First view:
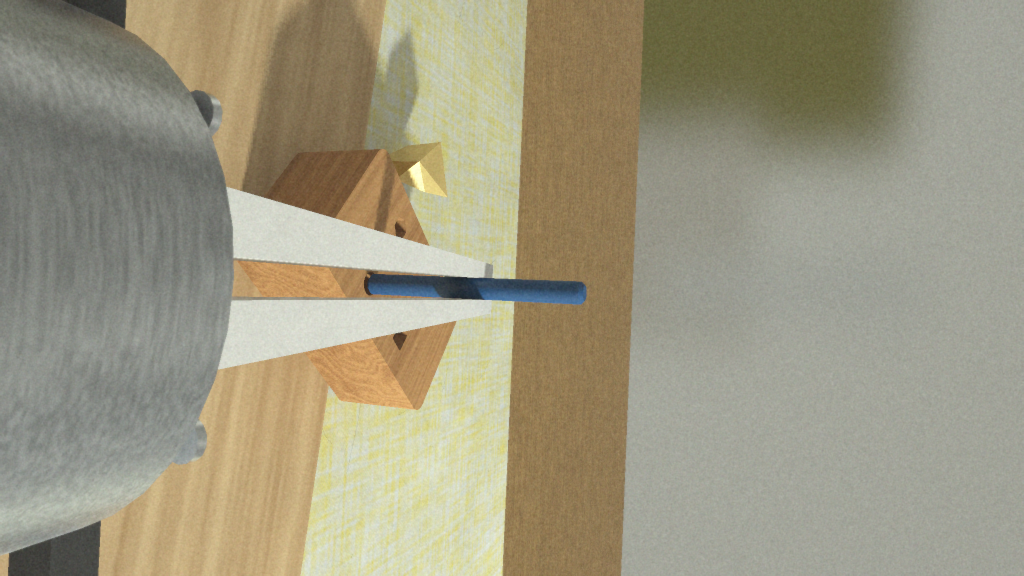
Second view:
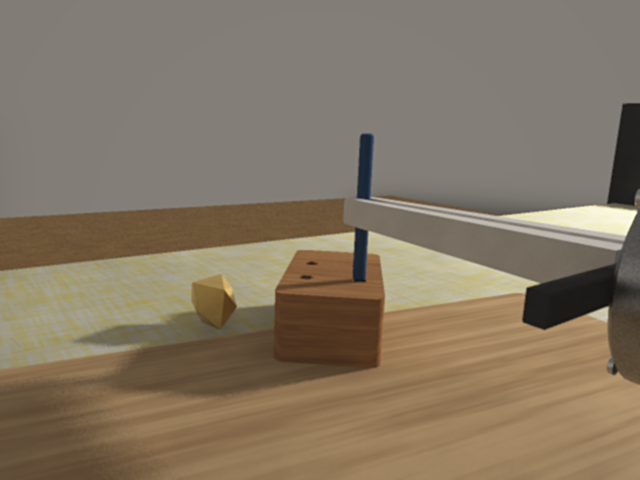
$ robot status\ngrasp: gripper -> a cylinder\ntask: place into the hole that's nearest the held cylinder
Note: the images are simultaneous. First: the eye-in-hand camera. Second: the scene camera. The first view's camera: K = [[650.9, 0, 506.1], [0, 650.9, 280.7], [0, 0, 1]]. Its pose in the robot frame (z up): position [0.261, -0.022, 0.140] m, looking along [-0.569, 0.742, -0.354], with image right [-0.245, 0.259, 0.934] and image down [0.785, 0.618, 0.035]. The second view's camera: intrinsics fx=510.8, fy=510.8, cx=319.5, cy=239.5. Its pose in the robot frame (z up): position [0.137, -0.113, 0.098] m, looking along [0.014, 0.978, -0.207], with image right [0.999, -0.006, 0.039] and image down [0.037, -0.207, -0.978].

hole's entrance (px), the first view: [370, 283]
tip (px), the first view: [370, 283]
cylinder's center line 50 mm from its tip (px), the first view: [525, 290]
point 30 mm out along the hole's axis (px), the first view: [459, 287]
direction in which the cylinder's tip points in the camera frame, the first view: [-0.94, -0.04, 0.35]
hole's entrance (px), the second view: [358, 280]
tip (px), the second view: [358, 280]
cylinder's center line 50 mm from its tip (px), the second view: [365, 172]
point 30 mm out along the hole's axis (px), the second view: [362, 216]
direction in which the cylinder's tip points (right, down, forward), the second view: [-0.04, 0.98, 0.21]
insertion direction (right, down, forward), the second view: [-0.04, 0.98, 0.21]
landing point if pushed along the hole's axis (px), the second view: [358, 280]
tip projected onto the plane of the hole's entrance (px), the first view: [370, 283]
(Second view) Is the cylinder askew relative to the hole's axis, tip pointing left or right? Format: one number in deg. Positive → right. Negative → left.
0
